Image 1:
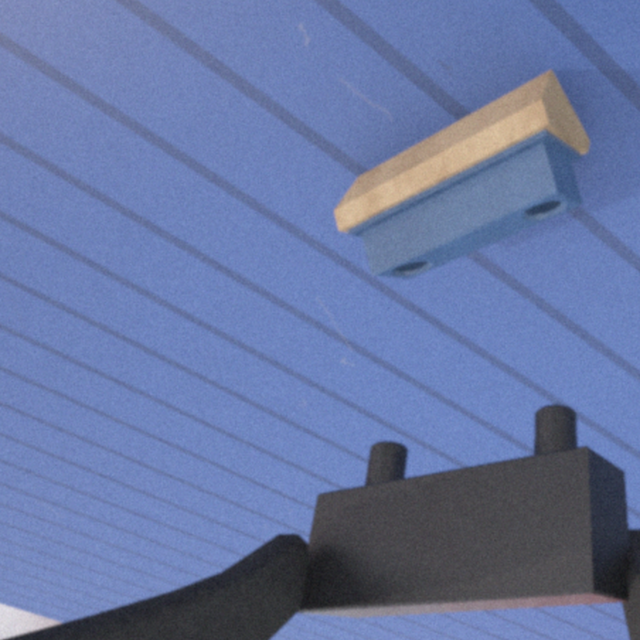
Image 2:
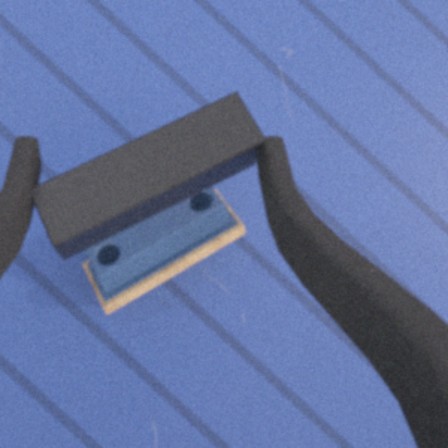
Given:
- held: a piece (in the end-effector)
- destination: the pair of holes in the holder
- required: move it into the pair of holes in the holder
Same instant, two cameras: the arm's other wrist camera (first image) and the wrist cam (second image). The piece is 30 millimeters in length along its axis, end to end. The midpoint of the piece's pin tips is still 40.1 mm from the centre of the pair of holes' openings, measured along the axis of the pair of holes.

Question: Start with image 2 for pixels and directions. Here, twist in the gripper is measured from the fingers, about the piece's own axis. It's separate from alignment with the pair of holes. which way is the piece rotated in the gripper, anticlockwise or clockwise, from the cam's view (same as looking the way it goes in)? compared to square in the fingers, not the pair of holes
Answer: anticlockwise
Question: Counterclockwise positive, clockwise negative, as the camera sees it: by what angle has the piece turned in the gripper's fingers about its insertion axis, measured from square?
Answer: 27°
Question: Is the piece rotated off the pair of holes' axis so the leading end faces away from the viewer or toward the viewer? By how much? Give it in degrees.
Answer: 27° away
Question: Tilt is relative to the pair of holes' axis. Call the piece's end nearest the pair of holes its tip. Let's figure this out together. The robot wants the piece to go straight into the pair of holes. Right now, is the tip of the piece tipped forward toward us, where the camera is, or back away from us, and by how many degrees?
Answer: Back away from us, 27 degrees.
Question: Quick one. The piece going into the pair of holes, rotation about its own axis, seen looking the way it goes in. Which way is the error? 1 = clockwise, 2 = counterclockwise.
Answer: 1
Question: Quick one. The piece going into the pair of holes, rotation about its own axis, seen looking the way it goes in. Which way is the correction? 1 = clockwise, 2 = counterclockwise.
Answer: 2
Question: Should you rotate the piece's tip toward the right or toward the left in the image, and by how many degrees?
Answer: Toward the right, 5°
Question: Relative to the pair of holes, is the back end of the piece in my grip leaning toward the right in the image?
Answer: Yes
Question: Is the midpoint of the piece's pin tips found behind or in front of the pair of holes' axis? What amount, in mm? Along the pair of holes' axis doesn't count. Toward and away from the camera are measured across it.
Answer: 20.6 mm in front
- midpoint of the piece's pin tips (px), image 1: x=467, y=429
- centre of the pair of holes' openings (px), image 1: x=473, y=241
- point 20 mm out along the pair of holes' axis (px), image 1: x=496, y=326
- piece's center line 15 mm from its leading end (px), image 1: x=461, y=512
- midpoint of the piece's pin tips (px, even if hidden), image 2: x=149, y=196
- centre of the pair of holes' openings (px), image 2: x=154, y=226
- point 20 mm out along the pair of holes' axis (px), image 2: x=139, y=191
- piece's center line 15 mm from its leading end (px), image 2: x=149, y=181
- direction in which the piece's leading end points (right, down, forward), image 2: [0.00, 0.39, 0.92]
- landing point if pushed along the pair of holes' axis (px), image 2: x=180, y=271
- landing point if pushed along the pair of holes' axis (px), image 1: x=415, y=226
